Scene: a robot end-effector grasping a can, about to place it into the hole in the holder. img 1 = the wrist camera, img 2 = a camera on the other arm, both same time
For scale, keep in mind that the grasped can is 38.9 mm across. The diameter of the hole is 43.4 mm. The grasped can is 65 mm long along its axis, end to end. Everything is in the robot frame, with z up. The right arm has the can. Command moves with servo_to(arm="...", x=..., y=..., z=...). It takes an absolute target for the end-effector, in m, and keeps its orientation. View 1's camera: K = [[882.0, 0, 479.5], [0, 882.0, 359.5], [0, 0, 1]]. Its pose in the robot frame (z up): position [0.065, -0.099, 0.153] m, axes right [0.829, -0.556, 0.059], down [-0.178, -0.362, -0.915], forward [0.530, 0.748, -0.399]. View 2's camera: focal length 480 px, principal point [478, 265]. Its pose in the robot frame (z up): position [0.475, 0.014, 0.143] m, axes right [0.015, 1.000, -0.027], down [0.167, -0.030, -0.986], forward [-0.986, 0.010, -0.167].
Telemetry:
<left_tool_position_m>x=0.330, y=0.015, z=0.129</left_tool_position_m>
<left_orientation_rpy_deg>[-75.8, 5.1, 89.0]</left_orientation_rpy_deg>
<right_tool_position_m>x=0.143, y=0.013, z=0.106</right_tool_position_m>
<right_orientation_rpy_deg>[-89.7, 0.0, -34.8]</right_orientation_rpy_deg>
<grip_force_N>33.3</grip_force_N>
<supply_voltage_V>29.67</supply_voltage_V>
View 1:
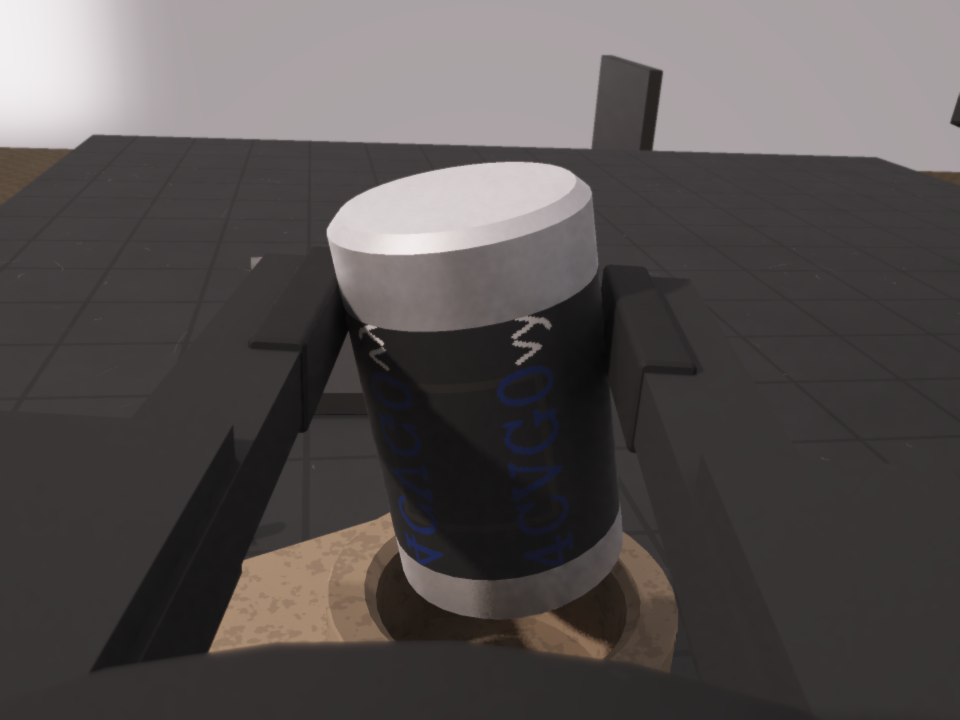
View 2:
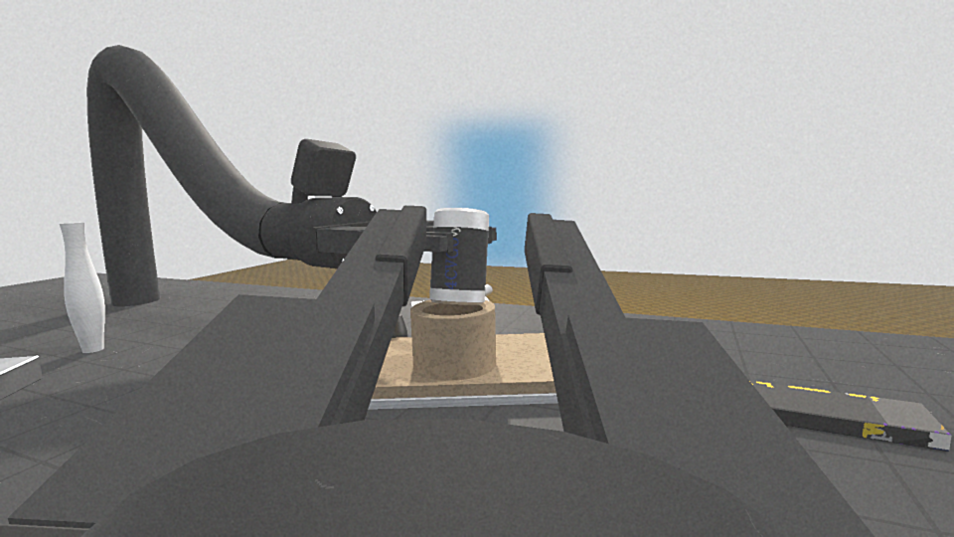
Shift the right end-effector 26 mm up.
servo_to(arm="right", x=0.143, y=0.013, z=0.132)
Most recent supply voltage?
29.67 V
